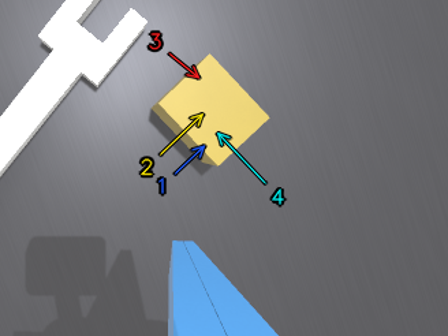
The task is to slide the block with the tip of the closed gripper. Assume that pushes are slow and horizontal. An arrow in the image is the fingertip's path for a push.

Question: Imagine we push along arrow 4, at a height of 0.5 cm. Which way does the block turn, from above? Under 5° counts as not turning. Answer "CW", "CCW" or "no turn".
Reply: no turn
